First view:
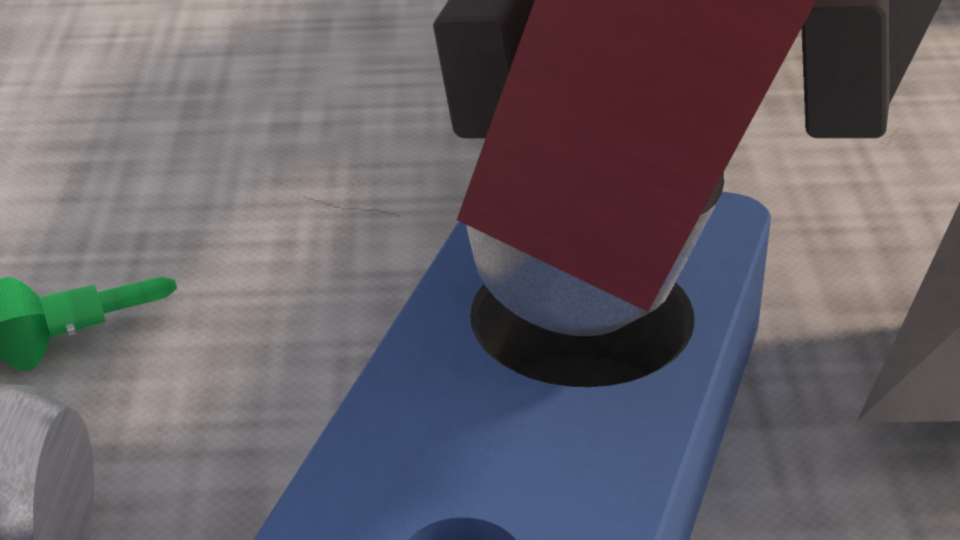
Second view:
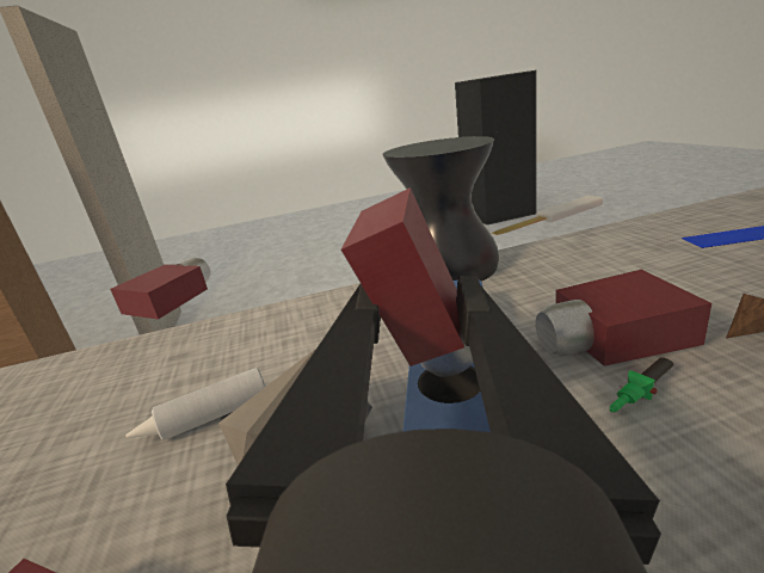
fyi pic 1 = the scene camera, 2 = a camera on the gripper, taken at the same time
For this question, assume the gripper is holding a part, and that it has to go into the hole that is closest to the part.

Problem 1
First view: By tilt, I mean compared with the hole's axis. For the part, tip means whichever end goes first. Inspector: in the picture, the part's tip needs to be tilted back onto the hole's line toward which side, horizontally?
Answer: Right
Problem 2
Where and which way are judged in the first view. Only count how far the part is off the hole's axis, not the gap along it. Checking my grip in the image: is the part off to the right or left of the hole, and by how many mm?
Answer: Left, 4 mm
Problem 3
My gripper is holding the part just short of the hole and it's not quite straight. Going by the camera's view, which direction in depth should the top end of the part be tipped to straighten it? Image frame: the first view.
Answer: Away from the camera
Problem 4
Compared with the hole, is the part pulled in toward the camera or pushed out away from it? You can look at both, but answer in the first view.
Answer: Pulled in
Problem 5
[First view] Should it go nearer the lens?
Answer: No
